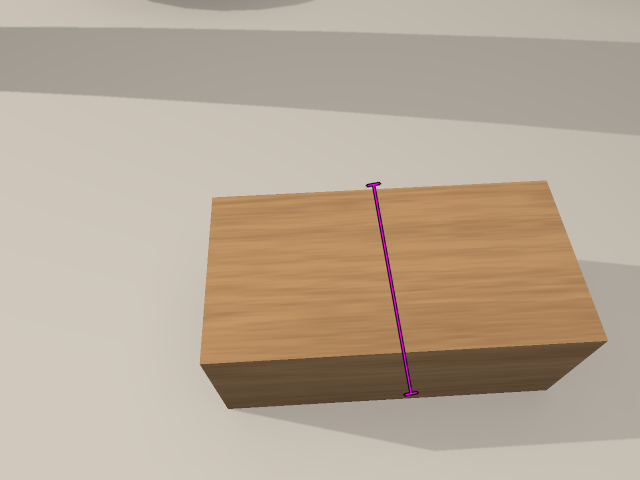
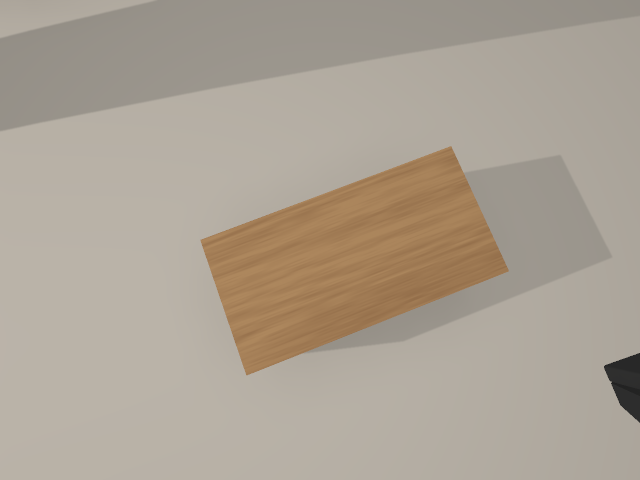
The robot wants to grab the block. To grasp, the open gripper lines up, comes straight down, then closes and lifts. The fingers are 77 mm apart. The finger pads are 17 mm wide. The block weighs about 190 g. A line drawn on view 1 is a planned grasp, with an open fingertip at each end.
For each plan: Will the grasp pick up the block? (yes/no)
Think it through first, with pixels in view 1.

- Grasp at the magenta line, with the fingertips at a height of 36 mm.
Open fingertips: (373, 184) and (411, 393)
Way in: clear.
The fingers overlap it by 11 mm from their tips.
Width at the pads: 57 mm
Once gripped, the pads press on it head-on.
Weight: about 190 g
Center of mass: (384, 296), 1 mm horizontally from the middle of where it's gripped
The pads can hold that.
Answer: yes
